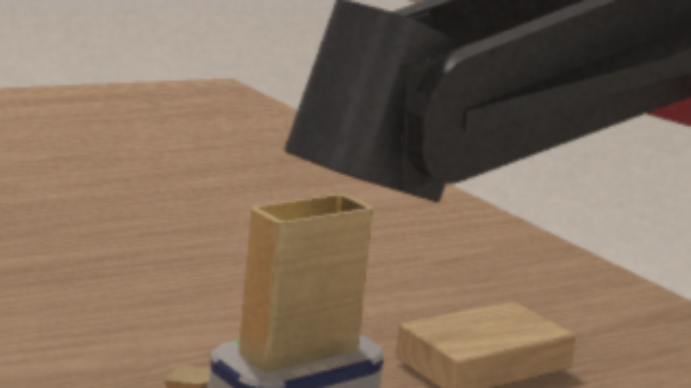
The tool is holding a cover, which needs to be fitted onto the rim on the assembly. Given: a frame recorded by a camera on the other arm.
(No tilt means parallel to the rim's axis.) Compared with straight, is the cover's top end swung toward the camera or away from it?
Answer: The top end is swung away from the camera.
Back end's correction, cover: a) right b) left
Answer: b
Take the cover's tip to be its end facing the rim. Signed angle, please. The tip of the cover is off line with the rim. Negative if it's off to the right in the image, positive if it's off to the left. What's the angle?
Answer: 13°
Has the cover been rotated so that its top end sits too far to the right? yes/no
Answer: yes
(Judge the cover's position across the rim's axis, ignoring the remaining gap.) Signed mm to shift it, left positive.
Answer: 6.6 mm
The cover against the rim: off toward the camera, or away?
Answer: toward the camera
